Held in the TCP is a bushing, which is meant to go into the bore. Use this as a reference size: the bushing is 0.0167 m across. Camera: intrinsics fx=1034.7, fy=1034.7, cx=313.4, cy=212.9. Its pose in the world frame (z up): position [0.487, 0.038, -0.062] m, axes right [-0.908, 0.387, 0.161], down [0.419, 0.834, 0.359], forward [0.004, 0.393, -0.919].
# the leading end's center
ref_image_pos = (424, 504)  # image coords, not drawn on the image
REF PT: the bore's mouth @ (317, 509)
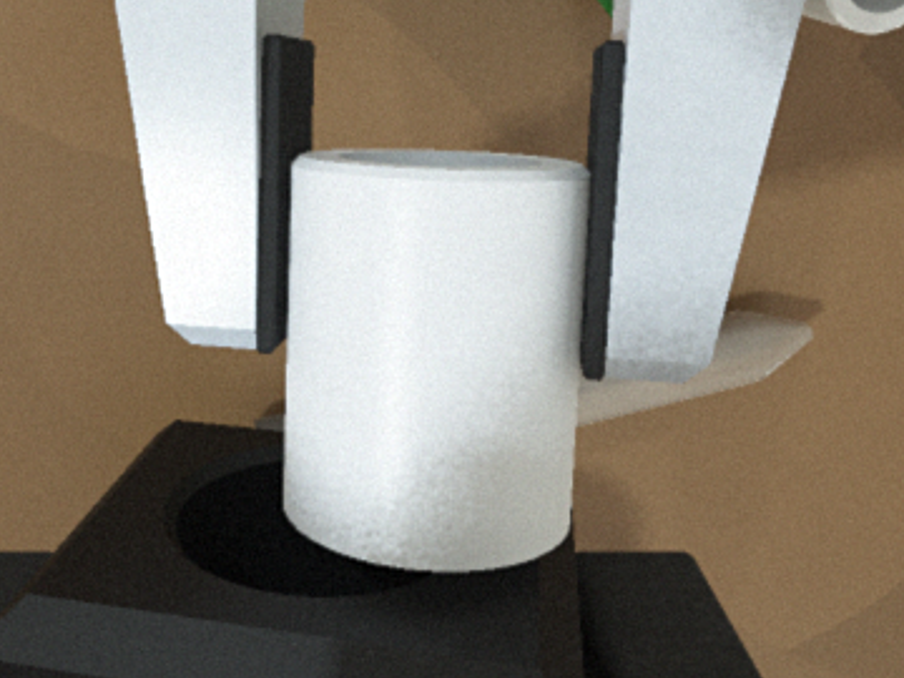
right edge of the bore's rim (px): (459, 516)
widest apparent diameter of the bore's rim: 284 px
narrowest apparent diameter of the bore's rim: 140 px
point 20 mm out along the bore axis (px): (325, 181)
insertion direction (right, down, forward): [-0.02, 0.98, 0.21]
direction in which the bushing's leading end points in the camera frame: [-0.03, 0.99, 0.13]
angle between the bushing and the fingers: 0 deg

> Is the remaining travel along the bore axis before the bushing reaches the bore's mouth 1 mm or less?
yes
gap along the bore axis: 1 mm
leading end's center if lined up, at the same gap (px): (318, 496)
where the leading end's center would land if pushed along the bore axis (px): (424, 517)

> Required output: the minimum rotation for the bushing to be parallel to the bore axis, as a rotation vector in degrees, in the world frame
[-4, 2, 1]

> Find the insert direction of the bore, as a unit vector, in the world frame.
[0.43, 0.89, 0.16]

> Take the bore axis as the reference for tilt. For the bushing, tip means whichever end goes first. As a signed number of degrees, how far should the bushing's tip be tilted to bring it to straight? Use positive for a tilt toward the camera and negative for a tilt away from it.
-5°

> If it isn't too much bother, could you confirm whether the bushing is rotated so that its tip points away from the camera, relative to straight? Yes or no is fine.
No

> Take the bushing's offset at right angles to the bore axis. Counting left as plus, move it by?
6 mm

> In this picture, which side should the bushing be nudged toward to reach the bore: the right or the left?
It should be nudged toward the left.

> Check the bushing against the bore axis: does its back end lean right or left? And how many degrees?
0 deg

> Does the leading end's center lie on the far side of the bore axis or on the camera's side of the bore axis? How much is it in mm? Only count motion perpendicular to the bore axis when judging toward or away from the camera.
0 mm

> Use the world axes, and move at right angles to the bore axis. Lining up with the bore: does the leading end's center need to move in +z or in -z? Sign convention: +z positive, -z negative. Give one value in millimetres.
-2

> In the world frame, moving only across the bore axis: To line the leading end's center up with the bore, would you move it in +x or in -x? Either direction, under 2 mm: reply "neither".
+x
